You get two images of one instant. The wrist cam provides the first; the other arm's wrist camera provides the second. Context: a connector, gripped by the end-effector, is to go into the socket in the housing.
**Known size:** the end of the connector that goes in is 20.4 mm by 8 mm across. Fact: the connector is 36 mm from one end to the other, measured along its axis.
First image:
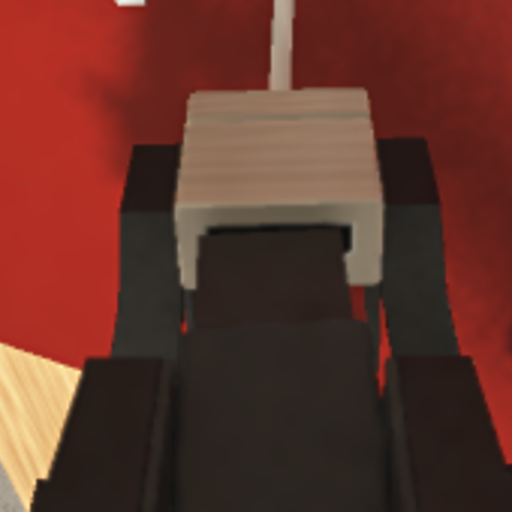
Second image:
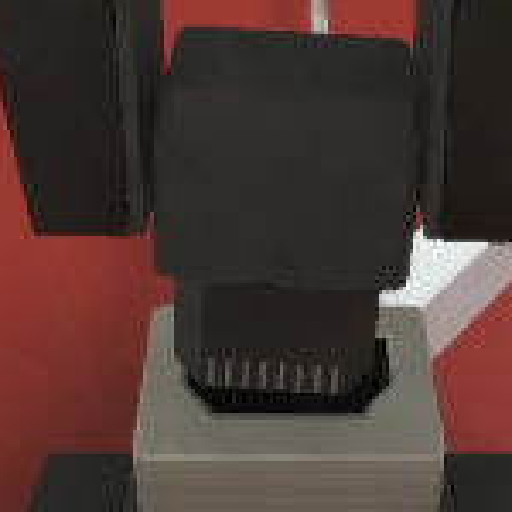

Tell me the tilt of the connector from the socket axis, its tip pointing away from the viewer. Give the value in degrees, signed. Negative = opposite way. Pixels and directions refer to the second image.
-2
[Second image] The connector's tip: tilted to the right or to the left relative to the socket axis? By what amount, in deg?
3 degrees left
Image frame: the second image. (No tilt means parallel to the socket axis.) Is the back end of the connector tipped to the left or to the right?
right
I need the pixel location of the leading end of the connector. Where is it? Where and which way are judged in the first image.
[269, 250]
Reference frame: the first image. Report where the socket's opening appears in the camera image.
[280, 247]
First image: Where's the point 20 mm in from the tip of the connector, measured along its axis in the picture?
[276, 391]
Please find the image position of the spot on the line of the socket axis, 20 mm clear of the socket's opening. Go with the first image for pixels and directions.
[281, 388]
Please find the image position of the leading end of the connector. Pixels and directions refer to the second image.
[273, 357]
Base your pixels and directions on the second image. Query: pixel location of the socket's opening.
[288, 373]
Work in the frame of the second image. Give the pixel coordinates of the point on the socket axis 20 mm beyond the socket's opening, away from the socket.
[288, 224]
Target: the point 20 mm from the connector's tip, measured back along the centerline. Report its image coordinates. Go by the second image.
[283, 203]
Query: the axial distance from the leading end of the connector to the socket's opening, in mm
1
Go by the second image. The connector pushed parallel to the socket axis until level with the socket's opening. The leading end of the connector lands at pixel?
[273, 366]
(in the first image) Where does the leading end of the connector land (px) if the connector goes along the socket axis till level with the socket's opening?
[269, 243]
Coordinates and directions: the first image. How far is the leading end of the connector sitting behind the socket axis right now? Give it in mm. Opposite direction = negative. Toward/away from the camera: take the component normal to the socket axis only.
-1
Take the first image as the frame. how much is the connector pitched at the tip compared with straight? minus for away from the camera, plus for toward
-2°
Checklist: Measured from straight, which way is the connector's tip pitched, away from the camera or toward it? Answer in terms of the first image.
The tip is pitched 2° away from the camera.
